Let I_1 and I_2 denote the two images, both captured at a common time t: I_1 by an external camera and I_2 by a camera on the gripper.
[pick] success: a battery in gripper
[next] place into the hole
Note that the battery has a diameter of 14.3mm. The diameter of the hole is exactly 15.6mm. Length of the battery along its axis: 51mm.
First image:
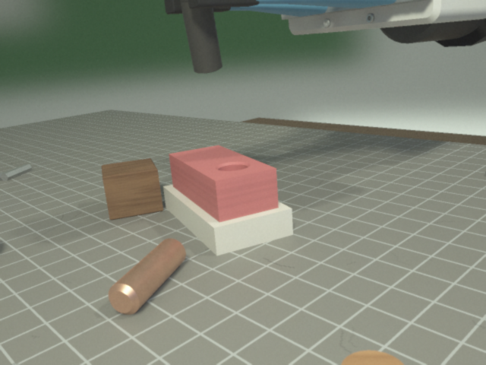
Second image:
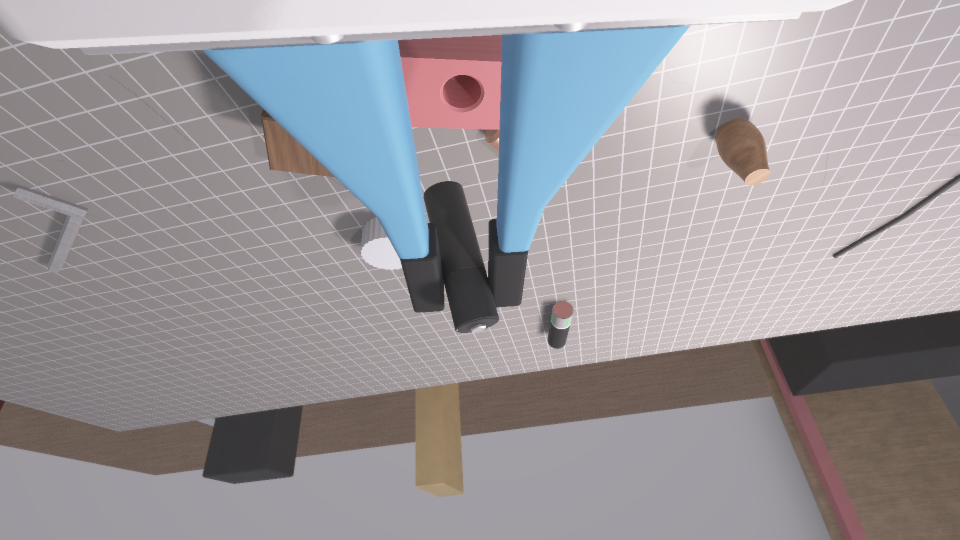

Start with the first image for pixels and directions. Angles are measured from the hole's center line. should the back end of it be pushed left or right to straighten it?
right
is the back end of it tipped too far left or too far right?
left
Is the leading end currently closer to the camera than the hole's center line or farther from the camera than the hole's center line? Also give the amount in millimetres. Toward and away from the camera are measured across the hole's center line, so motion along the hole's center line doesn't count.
6 mm farther
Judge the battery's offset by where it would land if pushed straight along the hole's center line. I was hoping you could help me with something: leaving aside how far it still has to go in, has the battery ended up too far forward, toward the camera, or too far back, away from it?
back
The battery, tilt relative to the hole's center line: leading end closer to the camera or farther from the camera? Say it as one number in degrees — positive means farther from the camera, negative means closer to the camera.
14.0
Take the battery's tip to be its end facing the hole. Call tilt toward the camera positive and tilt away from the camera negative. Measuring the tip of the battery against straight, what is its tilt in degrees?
-14.0°
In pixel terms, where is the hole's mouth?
(232, 166)
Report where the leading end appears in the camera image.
(208, 69)
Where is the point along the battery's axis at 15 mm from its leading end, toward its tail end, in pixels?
(202, 38)
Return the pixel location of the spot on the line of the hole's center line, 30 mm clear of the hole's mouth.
(227, 107)
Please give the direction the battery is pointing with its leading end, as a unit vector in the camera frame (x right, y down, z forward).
[0.14, 0.84, 0.52]
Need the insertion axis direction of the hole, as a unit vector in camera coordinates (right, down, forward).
[0.08, 0.95, 0.30]
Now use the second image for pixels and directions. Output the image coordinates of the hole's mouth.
(462, 93)
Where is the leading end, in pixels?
(443, 192)
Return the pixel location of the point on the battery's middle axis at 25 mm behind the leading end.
(459, 255)
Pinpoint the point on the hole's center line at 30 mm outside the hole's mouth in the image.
(466, 145)
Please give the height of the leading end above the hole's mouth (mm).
49
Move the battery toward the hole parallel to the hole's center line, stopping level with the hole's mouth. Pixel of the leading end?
(439, 102)
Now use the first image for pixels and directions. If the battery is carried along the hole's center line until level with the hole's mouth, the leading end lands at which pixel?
(217, 164)
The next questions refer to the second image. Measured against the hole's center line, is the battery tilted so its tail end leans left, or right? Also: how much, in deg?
10.2° right
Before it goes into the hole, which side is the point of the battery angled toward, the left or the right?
It's angled toward the left.
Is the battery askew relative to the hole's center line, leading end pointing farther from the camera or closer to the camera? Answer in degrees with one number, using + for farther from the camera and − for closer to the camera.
-10.7
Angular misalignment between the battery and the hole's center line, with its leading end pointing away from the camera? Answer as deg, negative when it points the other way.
-10.7
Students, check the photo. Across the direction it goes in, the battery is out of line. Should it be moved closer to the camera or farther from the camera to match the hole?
Closer
